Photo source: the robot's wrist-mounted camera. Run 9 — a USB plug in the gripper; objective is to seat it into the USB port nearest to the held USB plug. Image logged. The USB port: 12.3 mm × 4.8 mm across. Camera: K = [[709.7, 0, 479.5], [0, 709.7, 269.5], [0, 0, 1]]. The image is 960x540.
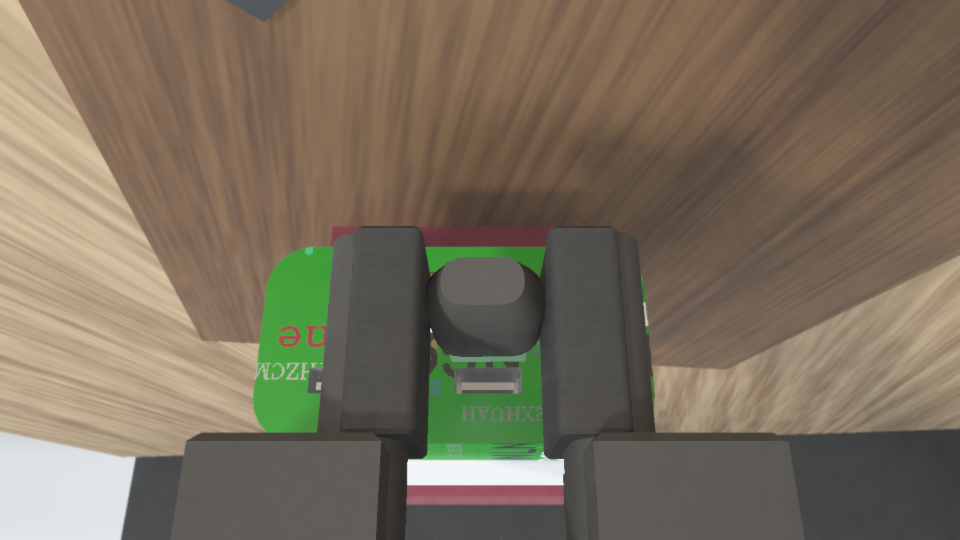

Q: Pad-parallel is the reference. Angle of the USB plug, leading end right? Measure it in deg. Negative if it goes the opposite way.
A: 2

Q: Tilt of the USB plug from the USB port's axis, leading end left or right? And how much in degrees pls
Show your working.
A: Leading end at (488, 348)
30 mm back along its center line: (482, 281)
If it were straight, that would be at (491, 278)
The difference has a component of 9.3 px left
At about 8.19 px/mm, that's 9.3 / 8.19 = 1.1 mm
Its rear end leans asin(1.1 / 30) = 2° that way, so its leading end points right
=> 2 degrees right

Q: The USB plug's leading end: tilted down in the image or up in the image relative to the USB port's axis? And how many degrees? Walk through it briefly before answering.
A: Leading end at (488, 348)
30 mm back along its center line: (482, 281)
If it were straight, that would be at (491, 278)
The difference has a component of 2.9 px down in the image
At about 7.6 px/mm, that's 2.9 / 7.6 = 0.4 mm
Its rear end leans asin(0.4 / 30) = 1° that way, so its leading end points up in the image
=> 1 degree up

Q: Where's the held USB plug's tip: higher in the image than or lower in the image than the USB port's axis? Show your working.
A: Leading end at (488, 348), USB port at (487, 380)
Gap along the axis ≈ 17.9 mm
Pushed straight in, it lands at (487, 376)
Its miss has a component of 4.2 px up in the image
Scale that way ≈ 5.33 px/mm
Offset = 4.2 / 5.33 = 0.8 mm
=> Higher
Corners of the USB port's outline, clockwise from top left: (454, 367), (521, 367), (521, 393), (454, 393)
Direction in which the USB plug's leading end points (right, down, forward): [0.04, 0.37, 0.93]
